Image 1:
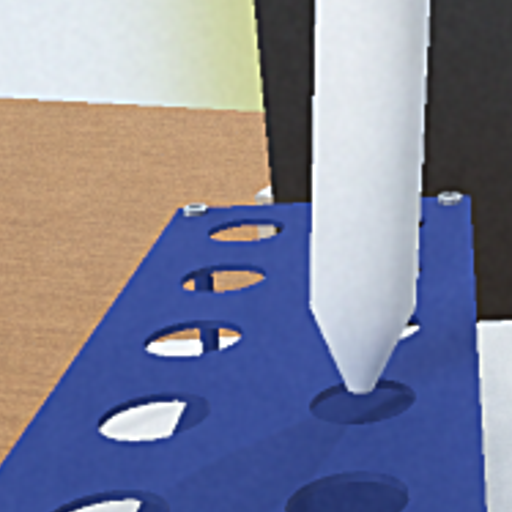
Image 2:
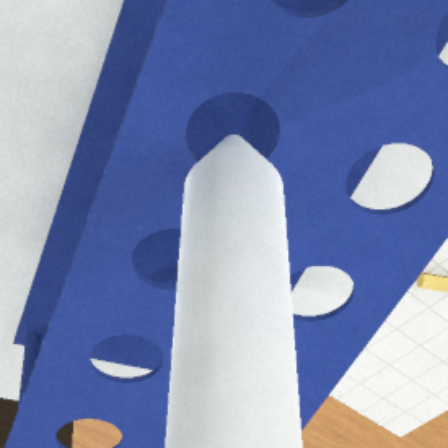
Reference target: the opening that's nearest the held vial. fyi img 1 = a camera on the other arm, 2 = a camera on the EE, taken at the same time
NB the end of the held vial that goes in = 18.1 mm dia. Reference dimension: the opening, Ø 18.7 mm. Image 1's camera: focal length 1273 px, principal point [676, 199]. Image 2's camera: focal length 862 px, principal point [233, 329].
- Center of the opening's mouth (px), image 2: [233, 133]
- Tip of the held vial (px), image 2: [233, 144]
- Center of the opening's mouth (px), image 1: [363, 400]
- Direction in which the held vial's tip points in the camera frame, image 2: [0.00, -0.69, 0.72]
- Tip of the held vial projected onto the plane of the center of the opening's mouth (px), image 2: [232, 138]
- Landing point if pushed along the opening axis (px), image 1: [361, 398]
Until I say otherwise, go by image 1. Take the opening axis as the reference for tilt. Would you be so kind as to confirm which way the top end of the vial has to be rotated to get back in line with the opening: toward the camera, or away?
Away
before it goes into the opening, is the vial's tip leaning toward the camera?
no
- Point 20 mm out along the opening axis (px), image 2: [241, 198]
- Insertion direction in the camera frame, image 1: [0.00, 0.96, 0.29]
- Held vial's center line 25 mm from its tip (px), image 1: [364, 258]
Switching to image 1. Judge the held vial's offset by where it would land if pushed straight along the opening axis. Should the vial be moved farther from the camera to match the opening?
No
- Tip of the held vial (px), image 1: [360, 387]
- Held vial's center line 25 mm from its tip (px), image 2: [233, 221]
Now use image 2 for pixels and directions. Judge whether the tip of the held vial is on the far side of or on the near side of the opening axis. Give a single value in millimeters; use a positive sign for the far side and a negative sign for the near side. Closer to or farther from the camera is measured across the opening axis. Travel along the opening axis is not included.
1.0
